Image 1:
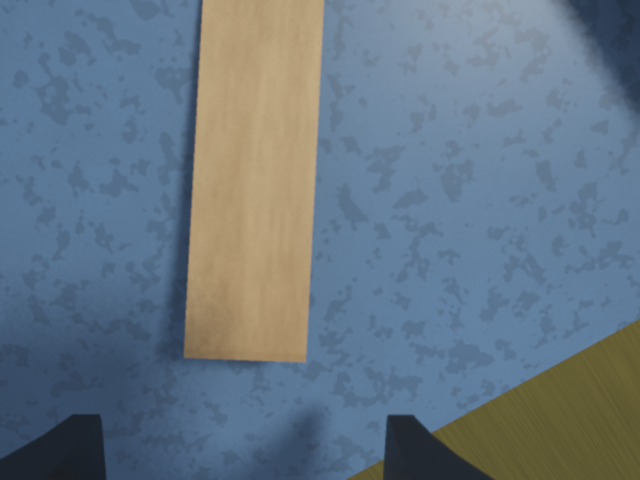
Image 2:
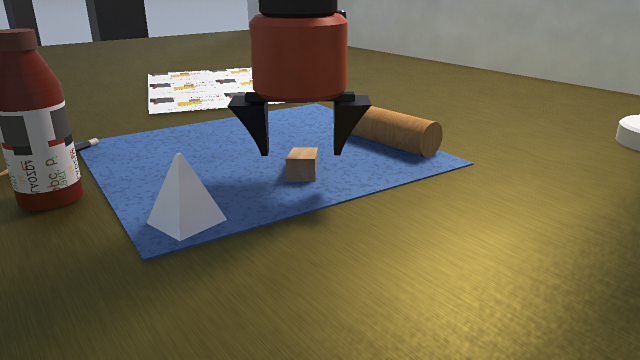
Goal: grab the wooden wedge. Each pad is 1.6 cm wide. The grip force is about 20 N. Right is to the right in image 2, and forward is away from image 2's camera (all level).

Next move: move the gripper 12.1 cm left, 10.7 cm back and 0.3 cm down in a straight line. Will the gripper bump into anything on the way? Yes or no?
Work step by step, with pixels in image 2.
Path of the gripper's tip: (301, 153) to (112, 214)
Height above the table: 3.3 cm to 2.9 cm
After 6.6 cm, a finger hits the pyramid at (182, 166).
Answer: Yes
